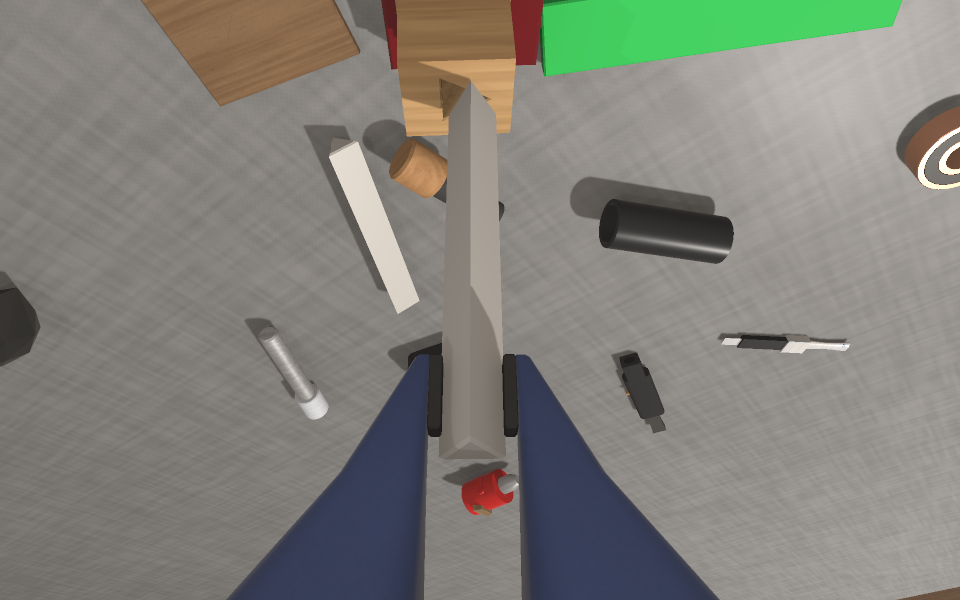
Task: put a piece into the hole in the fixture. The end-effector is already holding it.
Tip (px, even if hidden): (471, 102)
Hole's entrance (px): (457, 100)
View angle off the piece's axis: 40 deg
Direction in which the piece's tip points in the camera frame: [0.00, -0.84, 0.54]

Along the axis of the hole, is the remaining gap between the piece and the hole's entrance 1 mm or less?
Yes
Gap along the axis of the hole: 0.8 mm
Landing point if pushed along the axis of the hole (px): (471, 99)
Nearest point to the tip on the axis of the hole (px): (457, 102)

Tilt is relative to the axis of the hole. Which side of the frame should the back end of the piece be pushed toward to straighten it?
Right

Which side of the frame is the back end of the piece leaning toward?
Left

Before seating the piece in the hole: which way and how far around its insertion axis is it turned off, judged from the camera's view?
clockwise 28°

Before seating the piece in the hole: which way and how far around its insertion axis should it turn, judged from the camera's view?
counterclockwise 28°

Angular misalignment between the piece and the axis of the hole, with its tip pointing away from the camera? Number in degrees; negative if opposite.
7
